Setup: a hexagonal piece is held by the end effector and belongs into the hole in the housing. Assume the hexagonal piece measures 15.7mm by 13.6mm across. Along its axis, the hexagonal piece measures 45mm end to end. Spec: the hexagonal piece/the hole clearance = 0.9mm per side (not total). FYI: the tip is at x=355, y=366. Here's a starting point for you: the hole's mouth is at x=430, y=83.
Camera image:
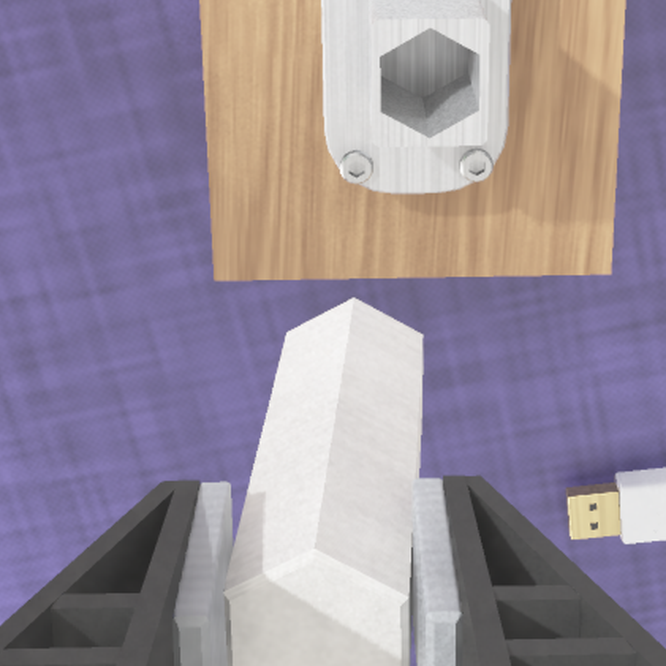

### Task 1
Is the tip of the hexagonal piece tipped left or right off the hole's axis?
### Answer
right
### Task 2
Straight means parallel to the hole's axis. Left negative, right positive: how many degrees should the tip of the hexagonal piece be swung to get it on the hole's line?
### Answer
-4°
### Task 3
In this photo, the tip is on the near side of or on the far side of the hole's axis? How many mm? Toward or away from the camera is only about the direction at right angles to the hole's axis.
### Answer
3.1 mm to the far side
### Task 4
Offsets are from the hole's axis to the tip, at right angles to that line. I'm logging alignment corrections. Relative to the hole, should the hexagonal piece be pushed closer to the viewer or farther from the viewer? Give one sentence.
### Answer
It should be pushed closer to the viewer.
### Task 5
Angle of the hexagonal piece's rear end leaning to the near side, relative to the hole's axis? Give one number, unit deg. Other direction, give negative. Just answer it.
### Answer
1
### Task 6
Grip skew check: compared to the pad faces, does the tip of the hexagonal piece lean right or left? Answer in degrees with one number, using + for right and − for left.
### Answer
4
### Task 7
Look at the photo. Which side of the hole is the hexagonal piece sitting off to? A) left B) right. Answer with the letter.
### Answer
A
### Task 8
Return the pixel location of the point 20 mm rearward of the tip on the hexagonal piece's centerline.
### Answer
x=340, y=468
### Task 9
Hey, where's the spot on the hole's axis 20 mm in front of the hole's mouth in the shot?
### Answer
x=438, y=123
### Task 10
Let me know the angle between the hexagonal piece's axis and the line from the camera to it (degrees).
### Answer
27
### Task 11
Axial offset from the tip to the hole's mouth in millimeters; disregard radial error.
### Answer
85.5 mm
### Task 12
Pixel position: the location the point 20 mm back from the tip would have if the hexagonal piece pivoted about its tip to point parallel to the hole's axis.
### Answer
x=357, y=469
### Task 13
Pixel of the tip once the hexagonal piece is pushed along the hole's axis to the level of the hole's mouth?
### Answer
x=349, y=111
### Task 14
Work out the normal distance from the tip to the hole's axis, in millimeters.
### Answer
13.1
